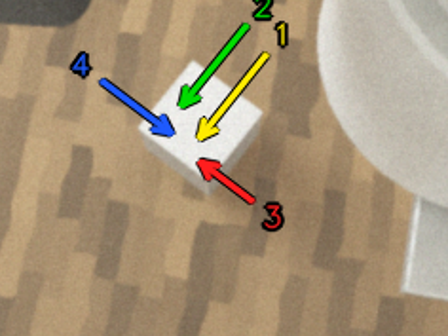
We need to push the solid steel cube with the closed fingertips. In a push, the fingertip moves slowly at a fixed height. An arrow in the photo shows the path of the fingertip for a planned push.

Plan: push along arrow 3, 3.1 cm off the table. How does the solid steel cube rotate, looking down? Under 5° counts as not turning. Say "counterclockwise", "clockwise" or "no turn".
clockwise
